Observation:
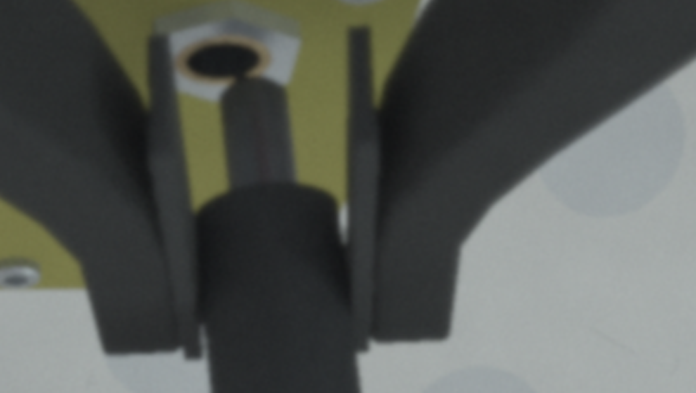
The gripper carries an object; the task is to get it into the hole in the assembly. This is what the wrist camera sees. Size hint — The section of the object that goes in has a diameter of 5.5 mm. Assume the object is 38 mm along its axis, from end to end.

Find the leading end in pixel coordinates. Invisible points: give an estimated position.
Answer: x=252, y=86

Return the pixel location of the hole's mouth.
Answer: x=223, y=60

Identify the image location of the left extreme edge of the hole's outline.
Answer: x=185, y=63

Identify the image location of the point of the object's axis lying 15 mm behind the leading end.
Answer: x=271, y=261

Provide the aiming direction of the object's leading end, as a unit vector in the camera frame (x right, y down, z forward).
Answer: [-0.10, -0.94, 0.33]

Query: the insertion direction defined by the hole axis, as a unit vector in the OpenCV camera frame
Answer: [-0.06, -0.94, 0.35]

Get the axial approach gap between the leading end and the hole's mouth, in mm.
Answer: 2.4 mm

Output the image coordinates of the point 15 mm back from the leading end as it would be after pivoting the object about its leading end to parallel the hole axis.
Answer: x=263, y=260

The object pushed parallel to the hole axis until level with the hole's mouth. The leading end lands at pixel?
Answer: x=250, y=59

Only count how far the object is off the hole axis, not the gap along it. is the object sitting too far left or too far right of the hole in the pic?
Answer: too far right

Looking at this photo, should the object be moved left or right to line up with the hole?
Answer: It should be moved left.

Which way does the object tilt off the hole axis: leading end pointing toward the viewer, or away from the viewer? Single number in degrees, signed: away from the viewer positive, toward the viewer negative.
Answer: -1

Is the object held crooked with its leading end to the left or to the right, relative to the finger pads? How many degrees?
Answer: Left, 4 degrees
